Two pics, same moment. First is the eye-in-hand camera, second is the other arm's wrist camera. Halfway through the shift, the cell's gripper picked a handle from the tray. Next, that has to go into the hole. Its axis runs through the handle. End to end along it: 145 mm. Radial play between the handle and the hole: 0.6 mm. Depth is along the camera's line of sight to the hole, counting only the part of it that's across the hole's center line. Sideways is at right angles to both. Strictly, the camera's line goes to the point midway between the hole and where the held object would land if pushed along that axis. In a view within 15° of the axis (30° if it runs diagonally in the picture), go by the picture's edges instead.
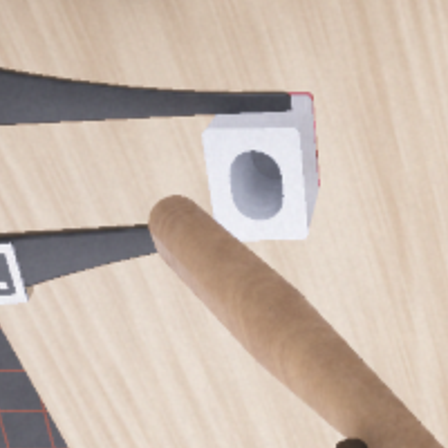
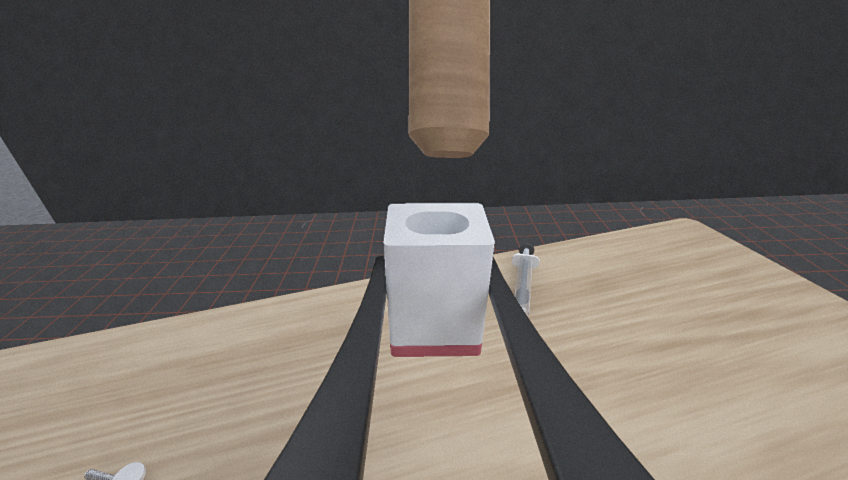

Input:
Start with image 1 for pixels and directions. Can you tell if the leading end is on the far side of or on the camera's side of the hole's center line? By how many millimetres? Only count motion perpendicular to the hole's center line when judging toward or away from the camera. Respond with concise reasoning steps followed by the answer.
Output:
Image 1: leading end at (173, 226), hole at (256, 186)
Image 2: leading end at (448, 154), hole at (437, 222)
Let g be the gap along the axis, d the offset away from image 1's camera, and s the offset to the right in image 1
s ≈ -12.1 mm
In image 1 it looks 16.4 mm out along the axis: 0.34 g + 0.94 d + 0.08 s = 16.4
In image 2 it looks 14.3 mm out along the axis: 0.87 g - 0.25 d + 0.42 s = 14.3
Solving: g = 25.0 mm, d = 9.4 mm
=> Far side, 9.4 mm
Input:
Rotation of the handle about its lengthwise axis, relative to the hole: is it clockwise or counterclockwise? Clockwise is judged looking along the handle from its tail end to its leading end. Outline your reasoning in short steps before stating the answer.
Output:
Across its leading end, its midline runs from (158, 231) to (188, 220)
Matched to the hole, that would run from (157, 229) to (189, 223)
So it's rolled about 9° counterclockwise
=> Counterclockwise
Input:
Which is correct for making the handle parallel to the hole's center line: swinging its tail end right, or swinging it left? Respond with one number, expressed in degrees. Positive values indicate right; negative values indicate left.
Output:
-25
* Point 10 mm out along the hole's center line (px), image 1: (250, 199)
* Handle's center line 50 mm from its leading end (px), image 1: (258, 308)
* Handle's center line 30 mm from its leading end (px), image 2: (449, 9)
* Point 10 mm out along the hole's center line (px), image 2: (438, 189)
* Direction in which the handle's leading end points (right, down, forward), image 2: [0.00, 1.00, 0.03]
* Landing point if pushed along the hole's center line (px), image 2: (444, 253)
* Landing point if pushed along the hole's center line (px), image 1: (195, 191)
